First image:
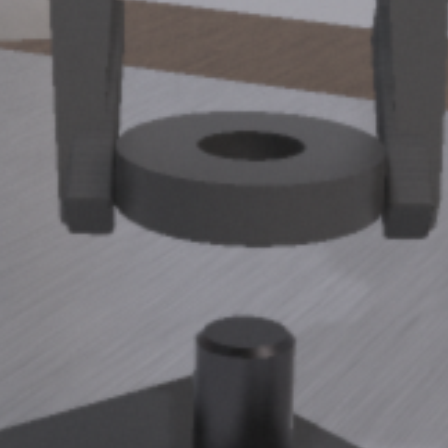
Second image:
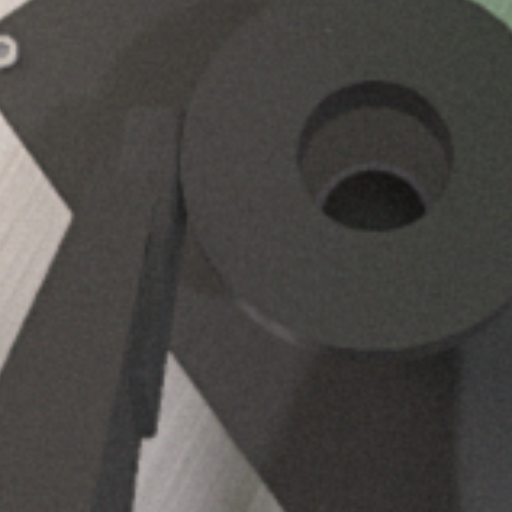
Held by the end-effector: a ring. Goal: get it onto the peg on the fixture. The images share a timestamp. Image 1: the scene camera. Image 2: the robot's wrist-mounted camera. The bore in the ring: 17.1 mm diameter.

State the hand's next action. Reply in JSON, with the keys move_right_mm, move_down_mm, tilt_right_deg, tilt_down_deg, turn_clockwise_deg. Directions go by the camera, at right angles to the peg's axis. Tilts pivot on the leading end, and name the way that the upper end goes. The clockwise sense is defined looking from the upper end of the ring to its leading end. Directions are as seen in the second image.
{"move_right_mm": 0.0, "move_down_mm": -0.2, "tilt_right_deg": 0, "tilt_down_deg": 0, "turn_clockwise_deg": 0}

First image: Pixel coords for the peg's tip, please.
(245, 331)

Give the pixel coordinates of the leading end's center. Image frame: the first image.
(249, 203)

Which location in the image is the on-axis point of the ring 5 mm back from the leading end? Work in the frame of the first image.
(250, 173)

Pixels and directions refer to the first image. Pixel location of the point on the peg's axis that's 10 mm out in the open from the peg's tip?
(247, 272)

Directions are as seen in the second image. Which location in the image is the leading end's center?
(374, 178)

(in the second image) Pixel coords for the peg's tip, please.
(373, 221)

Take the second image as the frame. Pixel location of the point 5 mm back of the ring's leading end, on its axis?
(375, 166)

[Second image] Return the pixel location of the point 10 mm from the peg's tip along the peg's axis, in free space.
(374, 201)

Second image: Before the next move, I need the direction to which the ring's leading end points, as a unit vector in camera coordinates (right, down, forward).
[0.00, 0.31, 0.95]

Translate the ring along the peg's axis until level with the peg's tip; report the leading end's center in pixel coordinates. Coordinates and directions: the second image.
(373, 222)

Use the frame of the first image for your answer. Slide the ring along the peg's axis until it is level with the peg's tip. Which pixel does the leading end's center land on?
(245, 330)
